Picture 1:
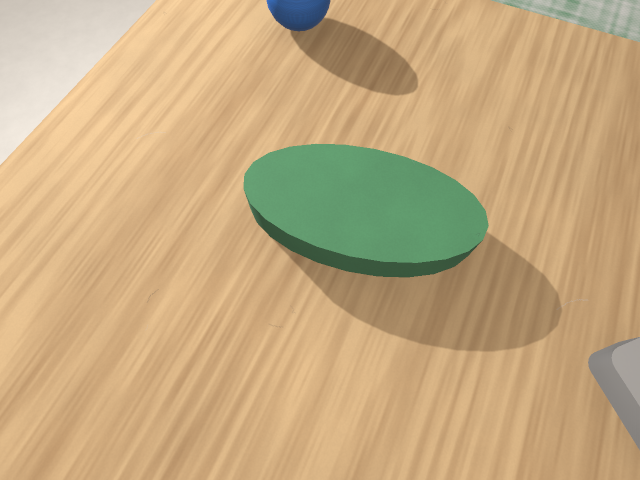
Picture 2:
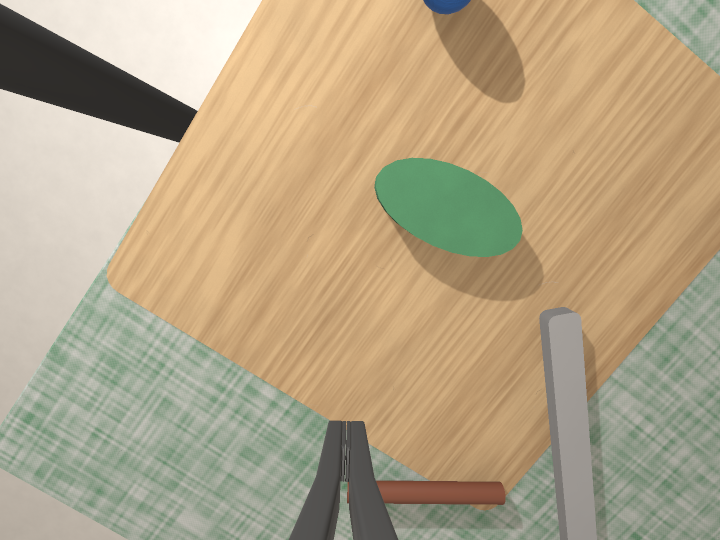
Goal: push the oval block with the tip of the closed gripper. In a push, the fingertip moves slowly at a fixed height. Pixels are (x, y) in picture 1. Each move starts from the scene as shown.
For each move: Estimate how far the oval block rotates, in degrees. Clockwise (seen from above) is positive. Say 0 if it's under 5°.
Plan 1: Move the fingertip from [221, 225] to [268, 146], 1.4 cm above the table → 26
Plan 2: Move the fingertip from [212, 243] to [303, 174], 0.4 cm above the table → 29
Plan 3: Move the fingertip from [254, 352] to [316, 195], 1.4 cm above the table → 27
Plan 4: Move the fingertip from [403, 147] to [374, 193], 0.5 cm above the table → 0
